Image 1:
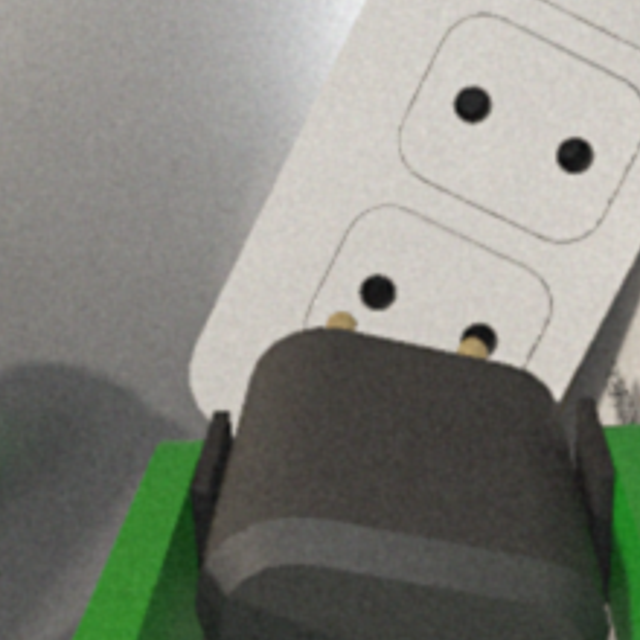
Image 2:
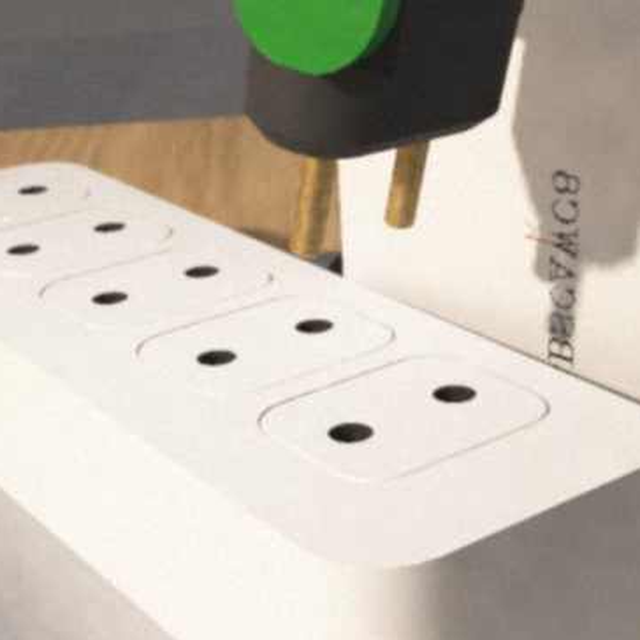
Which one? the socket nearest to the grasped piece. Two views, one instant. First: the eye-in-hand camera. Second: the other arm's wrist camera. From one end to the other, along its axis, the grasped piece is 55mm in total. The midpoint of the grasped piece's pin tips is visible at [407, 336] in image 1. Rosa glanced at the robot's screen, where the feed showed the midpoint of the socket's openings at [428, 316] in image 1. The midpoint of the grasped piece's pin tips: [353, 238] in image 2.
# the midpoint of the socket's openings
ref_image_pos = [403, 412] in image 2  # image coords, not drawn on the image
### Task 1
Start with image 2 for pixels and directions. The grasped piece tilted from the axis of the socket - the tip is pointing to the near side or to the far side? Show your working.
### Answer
If it were straight, the grasped piece would be seen about 71° from end-on
It's seen about 68° from end-on
Its tail end leans 71 - 68 = 3° to the near side, so its tip points to the far side
So: Far side
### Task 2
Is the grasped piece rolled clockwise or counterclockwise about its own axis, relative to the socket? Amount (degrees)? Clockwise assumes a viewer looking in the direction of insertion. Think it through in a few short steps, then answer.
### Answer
Across its tip, its midline runs from [342, 232] to [364, 244]
Matched to the socket, that would run from [344, 232] to [362, 244]
So it's rolled about 11° counterclockwise
So: Counterclockwise, 11°
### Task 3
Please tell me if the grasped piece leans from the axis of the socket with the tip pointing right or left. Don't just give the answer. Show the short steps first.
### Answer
Tip at [353, 238]
20 mm back along its center line: [378, 93]
If it were straight, that would be at [347, 89]
The difference has a component of 31.0 px right
At about 7.85 px/mm, that's 31.0 / 7.85 = 3.9 mm
Its tail end leans asin(3.9 / 20) = 11° that way, so its tip points left
So: Left
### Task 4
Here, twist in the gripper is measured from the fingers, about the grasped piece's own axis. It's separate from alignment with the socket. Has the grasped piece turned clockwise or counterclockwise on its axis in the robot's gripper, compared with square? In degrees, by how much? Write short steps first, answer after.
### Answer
Across its tip, its midline runs from [342, 232] to [364, 244]
Square in the fingers, that would run from [339, 233] to [367, 243]
So it's rolled about 16° clockwise
So: Clockwise, 16°
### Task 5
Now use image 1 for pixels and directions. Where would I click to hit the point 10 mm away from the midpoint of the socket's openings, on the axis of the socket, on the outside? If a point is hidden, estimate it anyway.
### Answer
[428, 336]
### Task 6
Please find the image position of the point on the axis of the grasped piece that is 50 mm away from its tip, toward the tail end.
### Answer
[407, 599]
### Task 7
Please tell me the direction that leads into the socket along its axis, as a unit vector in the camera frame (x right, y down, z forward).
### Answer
[-0.04, -0.13, 0.99]
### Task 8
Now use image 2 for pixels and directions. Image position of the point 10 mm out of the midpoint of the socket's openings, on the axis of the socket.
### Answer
[401, 348]
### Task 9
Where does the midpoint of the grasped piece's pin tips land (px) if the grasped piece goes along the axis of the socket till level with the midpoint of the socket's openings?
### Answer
[361, 414]
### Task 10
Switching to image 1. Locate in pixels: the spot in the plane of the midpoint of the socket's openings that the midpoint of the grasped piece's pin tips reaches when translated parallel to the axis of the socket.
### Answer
[412, 285]
